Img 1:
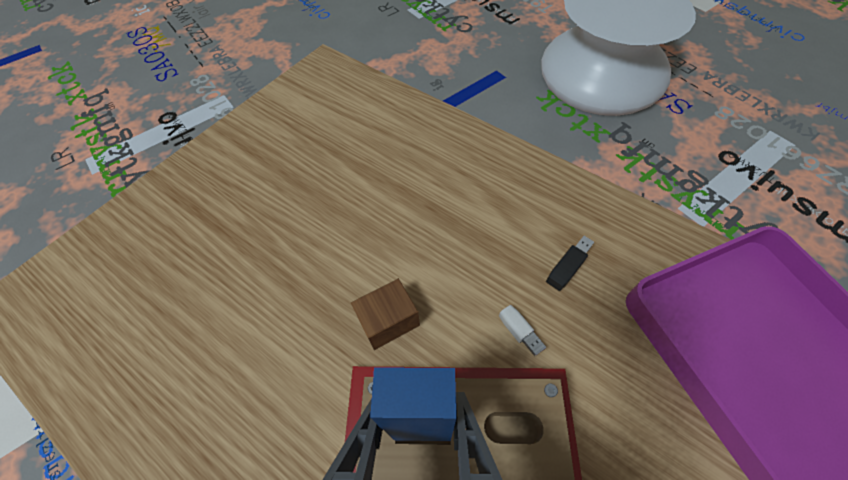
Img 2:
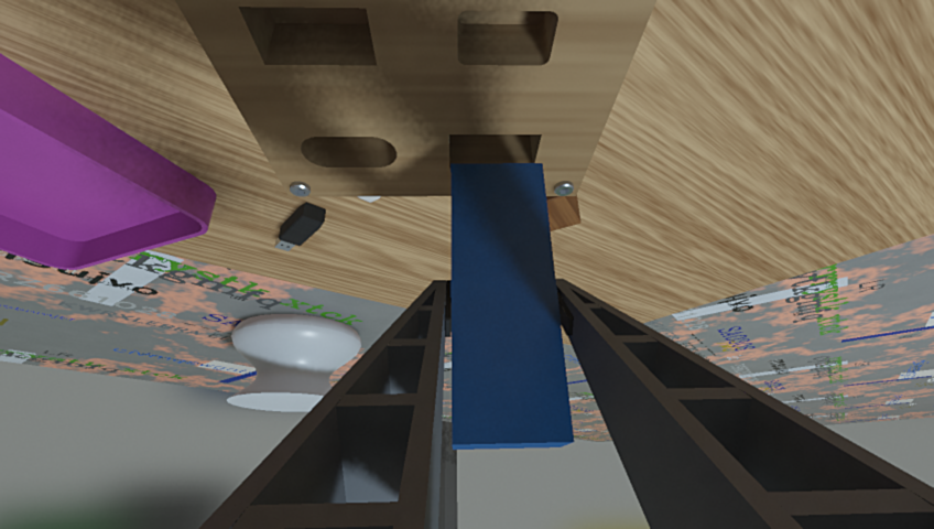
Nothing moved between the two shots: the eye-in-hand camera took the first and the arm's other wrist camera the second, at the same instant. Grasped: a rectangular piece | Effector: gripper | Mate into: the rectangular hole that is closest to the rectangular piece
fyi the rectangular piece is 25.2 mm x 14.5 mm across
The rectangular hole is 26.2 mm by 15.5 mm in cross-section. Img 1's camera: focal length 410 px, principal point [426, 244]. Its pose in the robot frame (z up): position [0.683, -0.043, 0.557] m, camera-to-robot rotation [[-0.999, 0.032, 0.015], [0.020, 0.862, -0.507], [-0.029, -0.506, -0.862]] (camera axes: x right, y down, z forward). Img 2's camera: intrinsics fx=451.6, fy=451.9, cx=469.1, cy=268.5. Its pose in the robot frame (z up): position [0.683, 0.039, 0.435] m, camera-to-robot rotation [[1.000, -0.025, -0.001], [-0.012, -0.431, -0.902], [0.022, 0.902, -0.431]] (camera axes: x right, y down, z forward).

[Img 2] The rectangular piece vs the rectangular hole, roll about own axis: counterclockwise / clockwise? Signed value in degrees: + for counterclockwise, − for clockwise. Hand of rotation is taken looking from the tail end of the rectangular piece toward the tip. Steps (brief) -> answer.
Across its tip, its midline runs from [451, 179] to [538, 179]
Matched to the rectangular hole, that would run from [451, 179] to [538, 179]
So it's rolled about 0°
Final answer: 0
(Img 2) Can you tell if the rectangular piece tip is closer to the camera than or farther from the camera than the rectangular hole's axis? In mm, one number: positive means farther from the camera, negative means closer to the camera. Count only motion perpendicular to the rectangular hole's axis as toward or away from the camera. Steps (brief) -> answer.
Tip at [494, 179], rectangular hole at [493, 152]
Gap along the axis ≈ 9.5 mm
Pushed straight in, it lands at [493, 153]
Its miss has a component of 0.6 px farther from the camera
Scale that way ≈ 2.23 px/mm
Offset = 0.6 / 2.23 = 0.3 mm
Final answer: 0.3
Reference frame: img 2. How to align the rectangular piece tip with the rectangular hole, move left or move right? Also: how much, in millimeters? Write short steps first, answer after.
Tip at [494, 179], rectangular hole at [493, 152]
Gap along the axis ≈ 9.5 mm
Pushed straight in, it lands at [493, 153]
Its miss has a component of 0.1 px left
Scale that way ≈ 3.38 px/mm
Offset = 0.1 / 3.38 = 0.0 mm
Final answer: 0.0 mm
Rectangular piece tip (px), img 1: [422, 423]
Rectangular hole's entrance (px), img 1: [423, 426]
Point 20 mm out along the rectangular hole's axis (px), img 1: [421, 420]
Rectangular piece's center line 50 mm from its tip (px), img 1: [417, 404]
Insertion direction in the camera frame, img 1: [0.03, 0.51, 0.86]
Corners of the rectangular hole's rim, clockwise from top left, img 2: [448, 134], [541, 134], [533, 169], [449, 169]
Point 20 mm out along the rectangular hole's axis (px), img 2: [496, 209]
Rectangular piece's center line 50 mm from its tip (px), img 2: [504, 349]
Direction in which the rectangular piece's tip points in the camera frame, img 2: [-0.02, -0.90, 0.43]
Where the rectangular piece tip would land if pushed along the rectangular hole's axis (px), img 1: [423, 425]
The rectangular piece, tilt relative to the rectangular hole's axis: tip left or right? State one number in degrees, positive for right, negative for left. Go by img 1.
0
